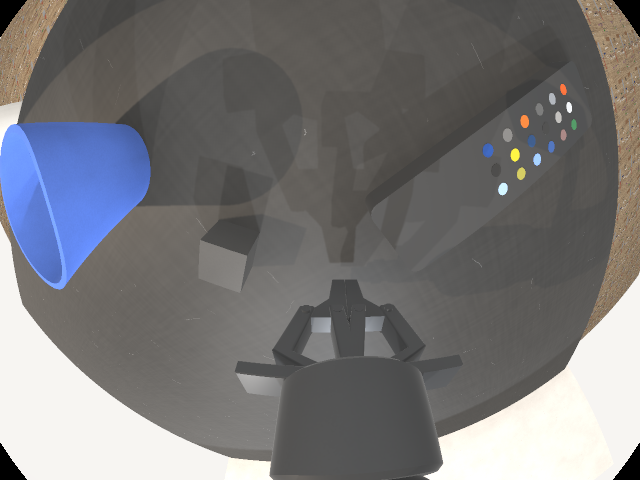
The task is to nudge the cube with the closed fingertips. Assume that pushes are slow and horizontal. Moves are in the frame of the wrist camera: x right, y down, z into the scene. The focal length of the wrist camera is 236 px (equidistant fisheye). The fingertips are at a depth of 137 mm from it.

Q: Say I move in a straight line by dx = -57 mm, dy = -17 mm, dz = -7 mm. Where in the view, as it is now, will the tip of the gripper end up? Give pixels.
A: [245, 259]

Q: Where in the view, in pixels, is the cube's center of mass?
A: [228, 255]

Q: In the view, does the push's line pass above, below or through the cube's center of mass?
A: Through it

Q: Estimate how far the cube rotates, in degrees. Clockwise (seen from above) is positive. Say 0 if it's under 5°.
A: 0

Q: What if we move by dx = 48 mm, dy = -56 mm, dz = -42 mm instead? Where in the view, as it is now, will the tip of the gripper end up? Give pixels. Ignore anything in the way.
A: [453, 178]

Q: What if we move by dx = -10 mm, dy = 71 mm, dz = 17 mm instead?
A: [326, 373]

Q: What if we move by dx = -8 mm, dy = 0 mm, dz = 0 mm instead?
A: [331, 287]

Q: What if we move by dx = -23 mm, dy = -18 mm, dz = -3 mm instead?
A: [304, 257]

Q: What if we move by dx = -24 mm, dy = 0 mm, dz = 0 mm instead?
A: [302, 286]
